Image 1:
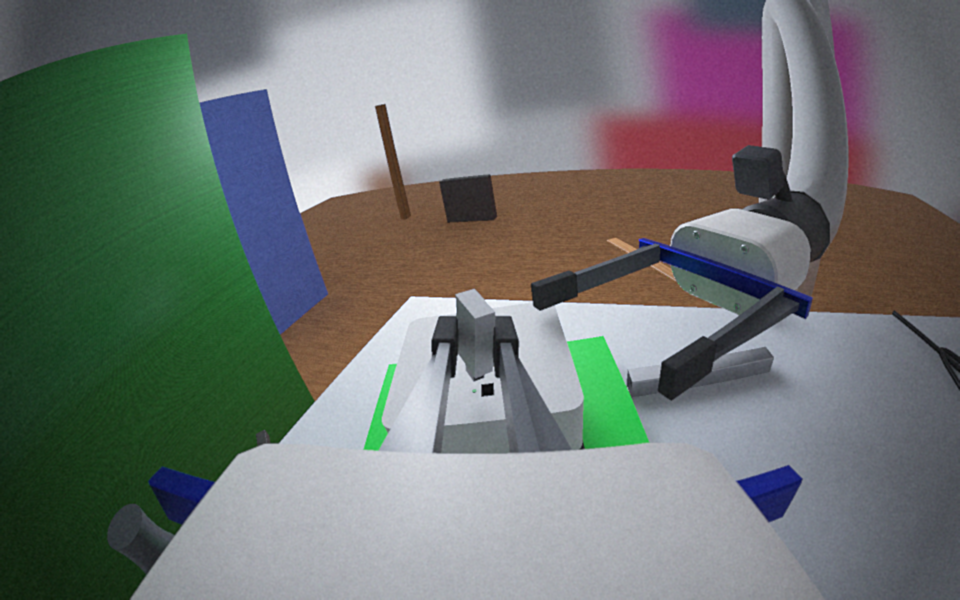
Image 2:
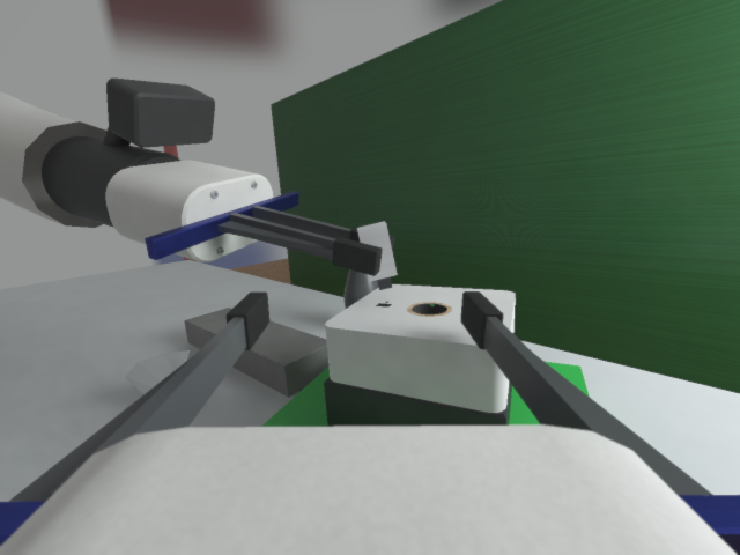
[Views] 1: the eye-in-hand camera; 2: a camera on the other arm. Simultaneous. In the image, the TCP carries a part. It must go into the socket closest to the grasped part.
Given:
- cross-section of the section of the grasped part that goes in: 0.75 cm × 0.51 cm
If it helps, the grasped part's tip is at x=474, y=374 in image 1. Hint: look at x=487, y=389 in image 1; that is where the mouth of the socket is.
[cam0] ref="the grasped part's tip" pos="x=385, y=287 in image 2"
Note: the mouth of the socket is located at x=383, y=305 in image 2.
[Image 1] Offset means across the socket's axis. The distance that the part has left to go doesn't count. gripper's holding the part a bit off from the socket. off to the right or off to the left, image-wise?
to the left
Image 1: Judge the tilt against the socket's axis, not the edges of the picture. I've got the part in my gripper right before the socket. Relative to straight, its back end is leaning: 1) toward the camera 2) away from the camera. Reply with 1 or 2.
1
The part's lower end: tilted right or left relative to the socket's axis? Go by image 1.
left
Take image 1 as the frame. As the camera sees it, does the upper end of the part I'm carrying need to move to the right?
No
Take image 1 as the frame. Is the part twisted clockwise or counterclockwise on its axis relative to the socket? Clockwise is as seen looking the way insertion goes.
counterclockwise
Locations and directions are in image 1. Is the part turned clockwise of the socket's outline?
No.
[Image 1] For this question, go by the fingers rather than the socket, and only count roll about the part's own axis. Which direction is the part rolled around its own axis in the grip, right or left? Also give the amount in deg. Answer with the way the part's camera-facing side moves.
27 deg right
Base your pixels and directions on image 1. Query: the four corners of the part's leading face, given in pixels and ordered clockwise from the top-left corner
x=465, y=370, x=476, y=366, x=484, y=378, x=473, y=382
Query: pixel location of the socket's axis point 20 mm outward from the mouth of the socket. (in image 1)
x=479, y=353
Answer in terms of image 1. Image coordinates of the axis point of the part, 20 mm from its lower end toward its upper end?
x=474, y=338
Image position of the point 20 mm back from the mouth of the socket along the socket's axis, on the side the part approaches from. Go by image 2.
x=382, y=270
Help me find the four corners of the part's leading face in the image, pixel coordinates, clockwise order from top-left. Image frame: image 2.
x=378, y=287, x=391, y=284, x=392, y=287, x=379, y=290
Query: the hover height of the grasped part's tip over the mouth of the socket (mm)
9.4
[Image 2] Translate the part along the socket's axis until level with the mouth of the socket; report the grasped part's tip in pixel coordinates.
x=386, y=303
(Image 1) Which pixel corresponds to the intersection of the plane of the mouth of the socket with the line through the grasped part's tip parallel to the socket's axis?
x=478, y=390
